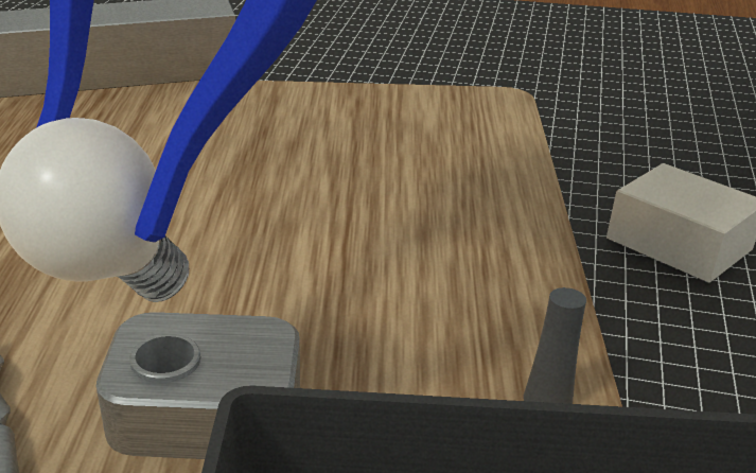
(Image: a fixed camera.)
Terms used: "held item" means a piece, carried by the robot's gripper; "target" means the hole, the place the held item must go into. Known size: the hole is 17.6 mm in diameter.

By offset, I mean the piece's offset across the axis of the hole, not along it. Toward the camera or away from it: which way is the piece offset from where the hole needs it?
Toward
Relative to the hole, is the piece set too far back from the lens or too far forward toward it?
Too far forward toward the lens, 5.9 mm.
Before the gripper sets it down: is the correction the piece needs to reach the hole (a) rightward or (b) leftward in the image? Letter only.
b
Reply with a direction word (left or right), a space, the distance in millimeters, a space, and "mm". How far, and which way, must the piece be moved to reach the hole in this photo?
left 2.4 mm
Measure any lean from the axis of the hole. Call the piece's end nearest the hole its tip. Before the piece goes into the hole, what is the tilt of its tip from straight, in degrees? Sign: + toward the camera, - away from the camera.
-21.7°
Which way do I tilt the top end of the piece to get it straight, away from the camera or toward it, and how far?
Away from the camera, 21.7 degrees
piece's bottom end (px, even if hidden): (164, 276)
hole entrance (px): (164, 354)
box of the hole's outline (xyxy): [135, 336, 194, 373]
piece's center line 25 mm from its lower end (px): (113, 230)
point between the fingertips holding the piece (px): (87, 207)
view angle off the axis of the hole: 51.8°
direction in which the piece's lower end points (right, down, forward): [0.39, 0.43, 0.82]
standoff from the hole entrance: 31.7 mm
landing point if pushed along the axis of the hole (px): (174, 365)
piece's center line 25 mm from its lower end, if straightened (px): (154, 195)
